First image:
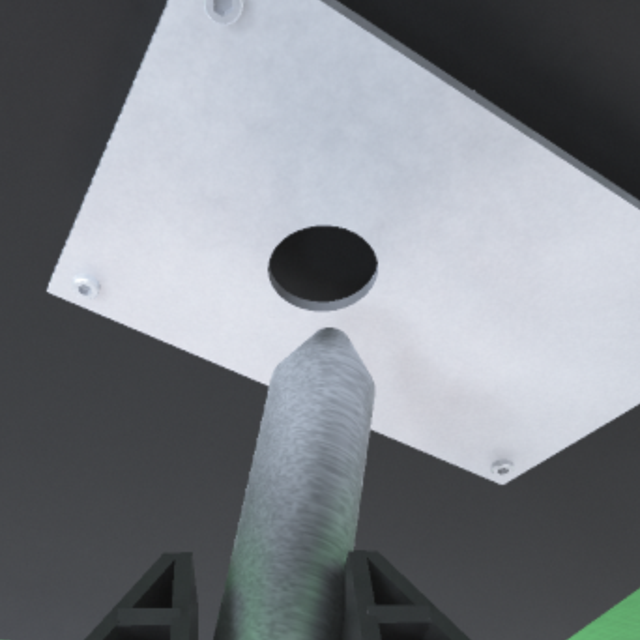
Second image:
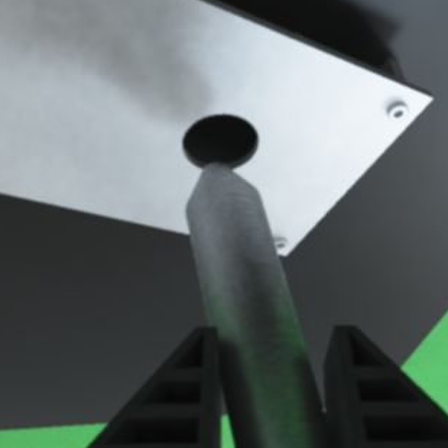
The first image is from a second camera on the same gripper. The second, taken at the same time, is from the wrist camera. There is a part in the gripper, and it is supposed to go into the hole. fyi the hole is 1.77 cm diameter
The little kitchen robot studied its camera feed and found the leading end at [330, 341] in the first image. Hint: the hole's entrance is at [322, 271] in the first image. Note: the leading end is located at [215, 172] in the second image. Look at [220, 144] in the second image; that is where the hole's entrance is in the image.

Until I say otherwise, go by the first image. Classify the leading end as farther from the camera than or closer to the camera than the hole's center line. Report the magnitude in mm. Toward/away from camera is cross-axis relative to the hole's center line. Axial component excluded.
Farther, 3.6 mm
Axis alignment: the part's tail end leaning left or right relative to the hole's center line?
Left
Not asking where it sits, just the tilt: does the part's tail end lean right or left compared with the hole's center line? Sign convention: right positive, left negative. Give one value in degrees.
-6
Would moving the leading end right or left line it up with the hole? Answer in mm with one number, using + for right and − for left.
-1.8
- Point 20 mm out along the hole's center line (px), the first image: [317, 366]
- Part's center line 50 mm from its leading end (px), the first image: [278, 631]
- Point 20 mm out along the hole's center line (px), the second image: [229, 213]
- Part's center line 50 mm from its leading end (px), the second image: [268, 386]
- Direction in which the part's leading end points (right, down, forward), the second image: [-0.21, -0.86, 0.47]
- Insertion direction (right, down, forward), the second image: [-0.11, -0.87, 0.48]
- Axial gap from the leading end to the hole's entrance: 11.5 mm
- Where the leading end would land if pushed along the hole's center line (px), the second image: [210, 133]
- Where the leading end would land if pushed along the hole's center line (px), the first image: [333, 288]
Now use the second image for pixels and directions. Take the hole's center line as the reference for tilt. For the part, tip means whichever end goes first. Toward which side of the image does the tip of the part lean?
Left
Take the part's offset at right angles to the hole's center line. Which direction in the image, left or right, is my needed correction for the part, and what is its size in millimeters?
Right, 2.0 mm
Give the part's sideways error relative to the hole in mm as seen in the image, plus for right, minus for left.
-2.0 mm
